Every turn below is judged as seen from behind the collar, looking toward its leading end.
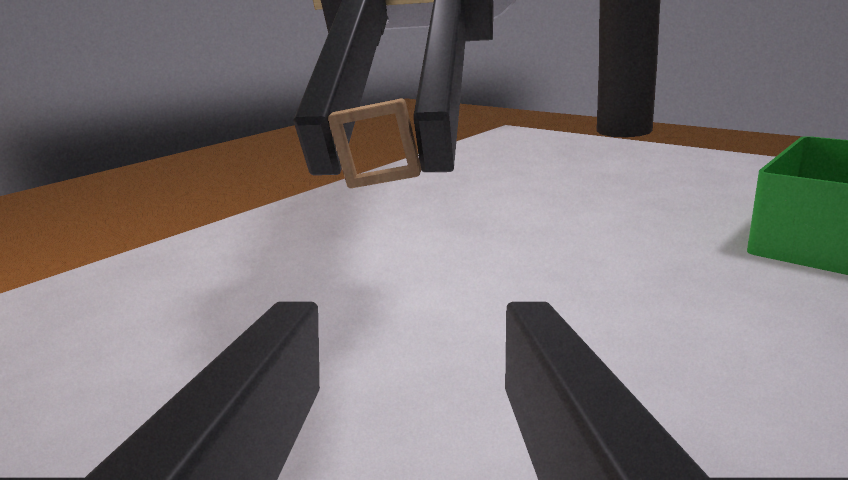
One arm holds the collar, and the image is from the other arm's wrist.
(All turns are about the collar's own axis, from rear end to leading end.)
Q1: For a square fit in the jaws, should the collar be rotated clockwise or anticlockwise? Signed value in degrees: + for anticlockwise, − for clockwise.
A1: 8.8
